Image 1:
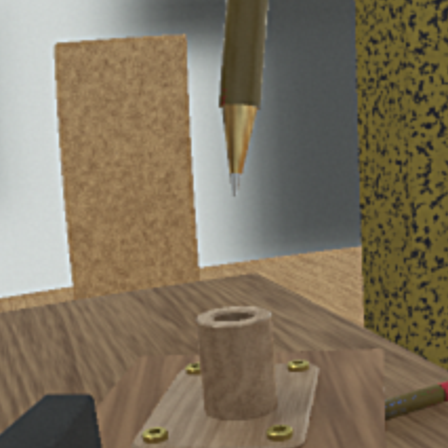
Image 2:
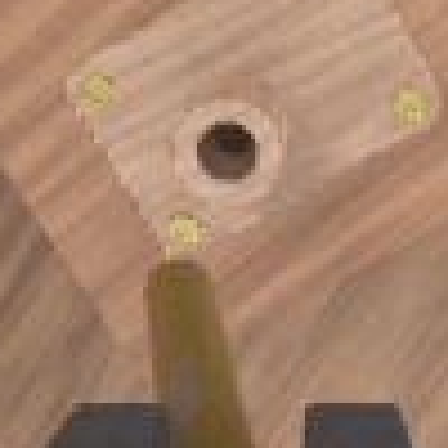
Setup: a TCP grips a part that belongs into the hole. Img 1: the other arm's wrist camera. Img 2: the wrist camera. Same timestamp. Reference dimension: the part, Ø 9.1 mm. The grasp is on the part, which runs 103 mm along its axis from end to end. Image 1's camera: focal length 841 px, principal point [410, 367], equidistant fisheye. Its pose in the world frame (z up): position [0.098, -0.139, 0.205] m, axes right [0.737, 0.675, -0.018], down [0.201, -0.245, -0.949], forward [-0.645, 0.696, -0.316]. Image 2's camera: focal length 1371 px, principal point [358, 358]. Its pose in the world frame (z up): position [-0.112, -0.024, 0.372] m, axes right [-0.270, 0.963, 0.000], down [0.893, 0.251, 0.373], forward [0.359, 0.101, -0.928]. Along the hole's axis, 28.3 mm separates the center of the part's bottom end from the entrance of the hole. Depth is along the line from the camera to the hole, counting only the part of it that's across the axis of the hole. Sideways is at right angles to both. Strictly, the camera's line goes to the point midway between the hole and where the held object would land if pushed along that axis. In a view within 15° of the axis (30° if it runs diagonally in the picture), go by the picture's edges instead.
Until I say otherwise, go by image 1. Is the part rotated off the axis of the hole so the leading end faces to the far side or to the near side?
near side

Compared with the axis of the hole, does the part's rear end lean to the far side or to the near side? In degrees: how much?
8° to the far side

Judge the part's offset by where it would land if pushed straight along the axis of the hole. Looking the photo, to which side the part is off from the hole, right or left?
Right

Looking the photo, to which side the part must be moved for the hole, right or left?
Left

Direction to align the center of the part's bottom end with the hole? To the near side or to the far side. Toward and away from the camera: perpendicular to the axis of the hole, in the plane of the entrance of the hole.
far side

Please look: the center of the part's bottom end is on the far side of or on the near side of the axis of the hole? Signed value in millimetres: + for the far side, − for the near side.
-9.1

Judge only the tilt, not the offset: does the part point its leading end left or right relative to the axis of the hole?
left

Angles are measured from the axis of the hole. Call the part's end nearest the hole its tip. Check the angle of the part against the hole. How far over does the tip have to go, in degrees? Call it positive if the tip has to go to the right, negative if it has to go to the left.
+6°
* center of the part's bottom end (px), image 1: [234, 196]
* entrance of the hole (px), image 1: [233, 315]
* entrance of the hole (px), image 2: [227, 153]
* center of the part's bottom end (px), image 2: [171, 250]
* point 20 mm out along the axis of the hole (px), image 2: [215, 185]
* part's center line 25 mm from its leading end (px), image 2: [181, 307]
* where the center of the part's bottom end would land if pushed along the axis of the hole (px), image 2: [193, 197]
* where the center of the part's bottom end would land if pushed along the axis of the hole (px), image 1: [243, 324]
